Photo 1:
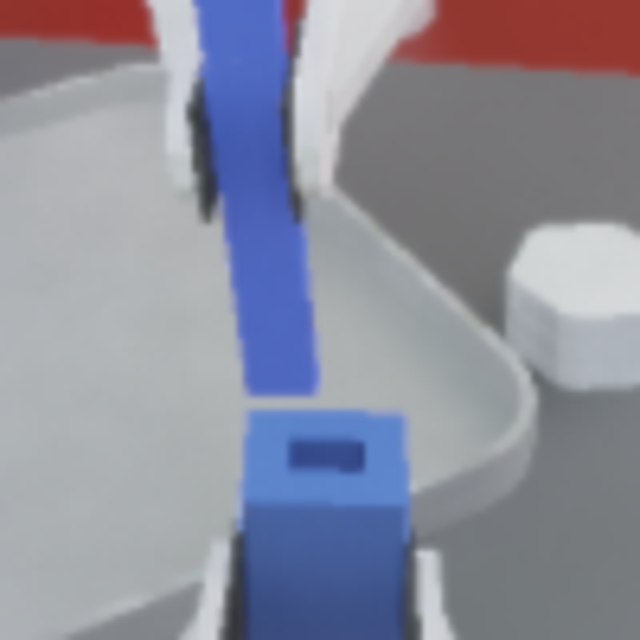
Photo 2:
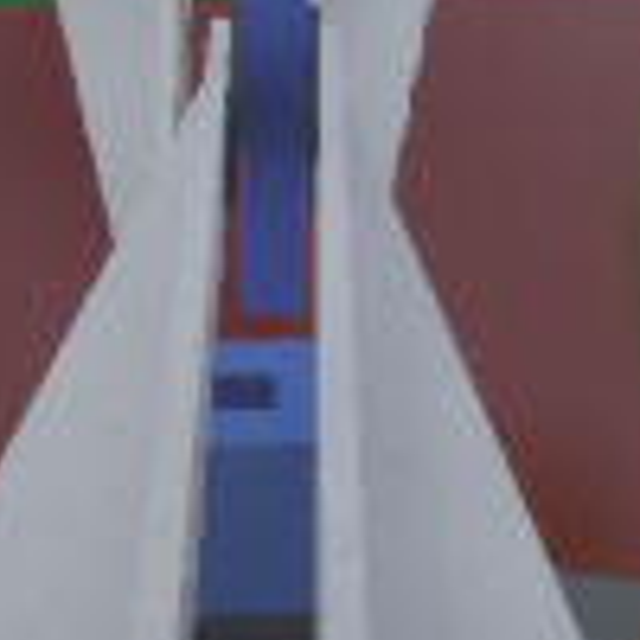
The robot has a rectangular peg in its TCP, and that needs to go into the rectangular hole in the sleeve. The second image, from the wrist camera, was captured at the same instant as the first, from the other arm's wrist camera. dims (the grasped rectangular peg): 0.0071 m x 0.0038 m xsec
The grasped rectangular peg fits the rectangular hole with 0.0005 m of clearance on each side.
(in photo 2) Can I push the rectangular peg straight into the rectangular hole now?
Not yet. Swing the rectangular peg's back end 5° to the left and 2° away from the viewer, pivoting on its leading end. Turn it 4° anticlockwise, as seen from its back end. Move the rectangular peg 4 mm to the left and 2 mm toward the viewer. Then push it straight in.
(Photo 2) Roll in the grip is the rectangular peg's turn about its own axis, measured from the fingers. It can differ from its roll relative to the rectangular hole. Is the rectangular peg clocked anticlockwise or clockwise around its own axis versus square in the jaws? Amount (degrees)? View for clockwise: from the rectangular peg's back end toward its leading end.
Unclear from this view: somewhere between 7° clockwise and 22° anticlockwise. I'd look again from closer, or from another side.
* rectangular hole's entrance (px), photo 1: x=325, y=455
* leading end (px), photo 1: x=283, y=385
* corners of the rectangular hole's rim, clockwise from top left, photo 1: x=287, y=437, x=363, y=440, x=364, y=472, x=286, y=470
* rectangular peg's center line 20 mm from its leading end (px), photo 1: x=263, y=218
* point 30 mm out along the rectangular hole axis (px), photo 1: x=329, y=220
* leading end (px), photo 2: x=271, y=299
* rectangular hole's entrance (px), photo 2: x=241, y=391
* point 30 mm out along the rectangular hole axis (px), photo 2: x=216, y=176
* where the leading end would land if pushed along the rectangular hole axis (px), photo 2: x=279, y=376
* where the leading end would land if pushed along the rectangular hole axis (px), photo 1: x=283, y=466
